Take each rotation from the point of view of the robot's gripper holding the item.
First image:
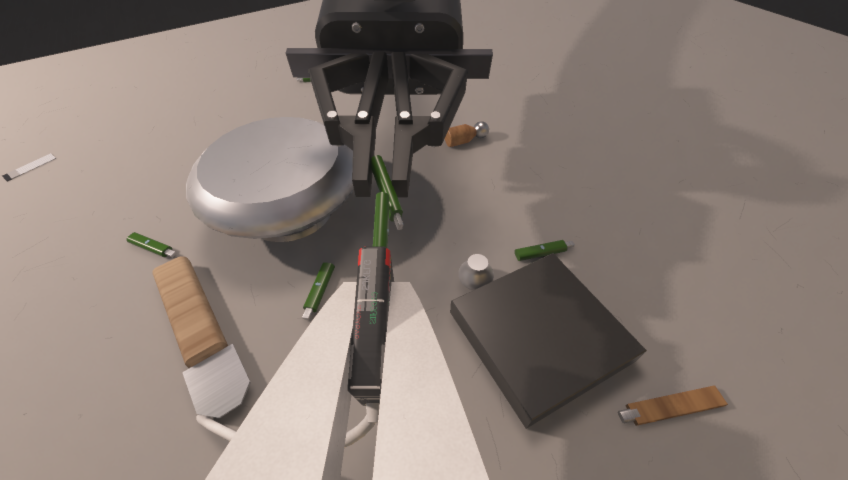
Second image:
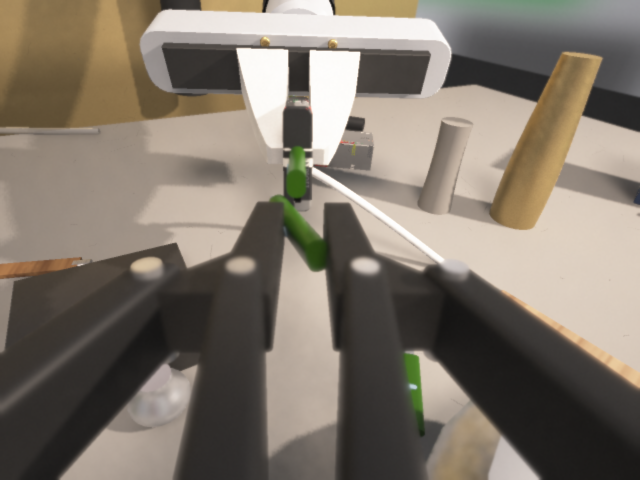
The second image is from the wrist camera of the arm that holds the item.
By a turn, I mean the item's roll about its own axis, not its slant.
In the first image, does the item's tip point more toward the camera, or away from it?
toward
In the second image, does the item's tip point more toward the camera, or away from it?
away
